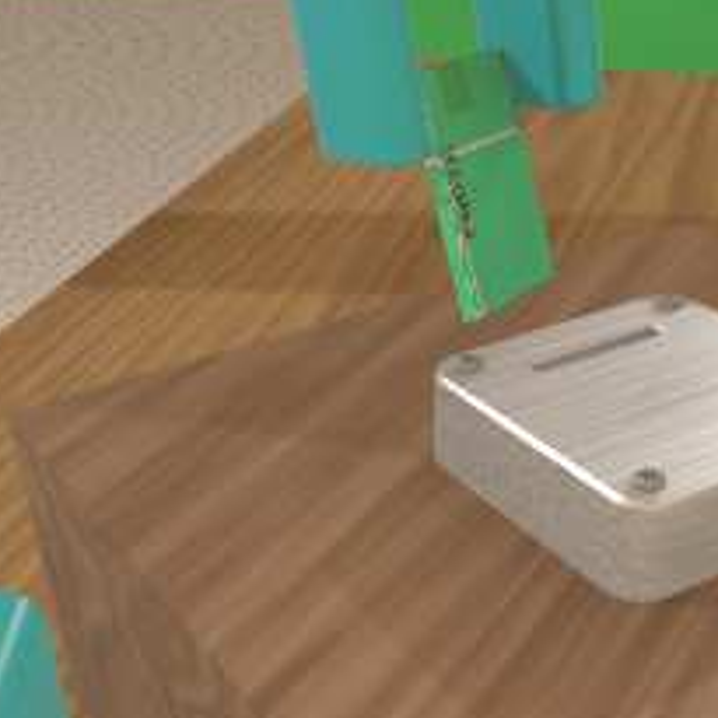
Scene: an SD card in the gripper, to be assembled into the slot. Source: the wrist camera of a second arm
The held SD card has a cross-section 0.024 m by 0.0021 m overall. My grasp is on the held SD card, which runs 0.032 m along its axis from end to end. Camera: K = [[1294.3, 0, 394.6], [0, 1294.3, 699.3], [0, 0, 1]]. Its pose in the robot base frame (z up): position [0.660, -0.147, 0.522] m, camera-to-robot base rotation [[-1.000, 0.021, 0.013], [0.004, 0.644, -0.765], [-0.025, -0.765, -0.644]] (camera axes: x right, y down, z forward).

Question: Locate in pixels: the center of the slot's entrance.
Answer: [597, 347]
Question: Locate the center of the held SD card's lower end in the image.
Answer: [511, 298]
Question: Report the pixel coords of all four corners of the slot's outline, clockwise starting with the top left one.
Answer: [527, 364], [653, 324], [665, 331], [538, 371]
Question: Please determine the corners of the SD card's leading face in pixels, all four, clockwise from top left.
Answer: [465, 323], [542, 278], [555, 275], [477, 321]
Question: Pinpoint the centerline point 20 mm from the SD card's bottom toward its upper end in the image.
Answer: [477, 153]
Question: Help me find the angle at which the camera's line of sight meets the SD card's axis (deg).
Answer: 81
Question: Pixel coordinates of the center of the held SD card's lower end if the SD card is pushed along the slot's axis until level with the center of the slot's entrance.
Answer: [509, 376]
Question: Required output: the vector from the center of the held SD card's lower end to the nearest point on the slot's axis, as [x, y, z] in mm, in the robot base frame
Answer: [-14.4, -9.4, 0.0]
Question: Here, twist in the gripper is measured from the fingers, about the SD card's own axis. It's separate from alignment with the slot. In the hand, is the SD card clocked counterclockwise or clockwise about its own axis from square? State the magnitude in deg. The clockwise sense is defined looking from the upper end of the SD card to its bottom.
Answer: 27 deg counterclockwise
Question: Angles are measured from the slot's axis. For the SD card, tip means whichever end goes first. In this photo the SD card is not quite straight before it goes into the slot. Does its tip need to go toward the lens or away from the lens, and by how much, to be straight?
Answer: Away from the lens, 13°
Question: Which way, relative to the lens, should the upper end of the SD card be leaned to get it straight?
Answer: Toward the lens
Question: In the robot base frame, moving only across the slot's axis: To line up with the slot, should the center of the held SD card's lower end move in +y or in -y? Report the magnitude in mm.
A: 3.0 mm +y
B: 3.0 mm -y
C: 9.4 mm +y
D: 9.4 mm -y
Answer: D
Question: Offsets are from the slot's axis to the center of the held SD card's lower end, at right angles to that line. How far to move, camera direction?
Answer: 11.1 mm away from the camera.
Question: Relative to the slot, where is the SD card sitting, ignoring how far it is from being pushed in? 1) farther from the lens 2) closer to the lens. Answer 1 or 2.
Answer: 2
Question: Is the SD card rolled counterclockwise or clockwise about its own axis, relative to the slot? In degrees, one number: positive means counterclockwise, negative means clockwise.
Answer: 27
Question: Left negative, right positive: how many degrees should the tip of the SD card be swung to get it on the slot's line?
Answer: -16°
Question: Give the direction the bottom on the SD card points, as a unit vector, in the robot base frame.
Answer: [-0.25, 0.25, -0.94]
